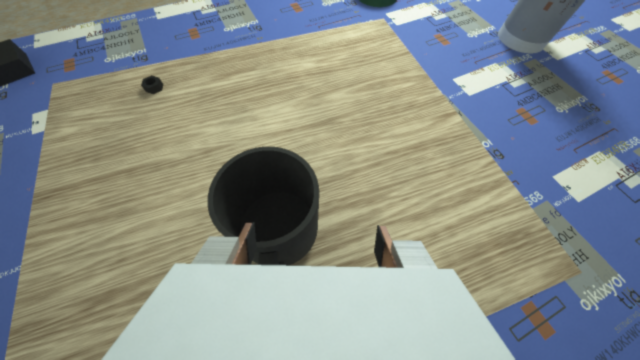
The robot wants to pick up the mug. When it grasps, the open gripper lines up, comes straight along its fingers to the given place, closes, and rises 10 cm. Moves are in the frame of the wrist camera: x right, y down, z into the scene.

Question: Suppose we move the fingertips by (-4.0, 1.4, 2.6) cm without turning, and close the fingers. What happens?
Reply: It's held firmly, and lifts cleanly.
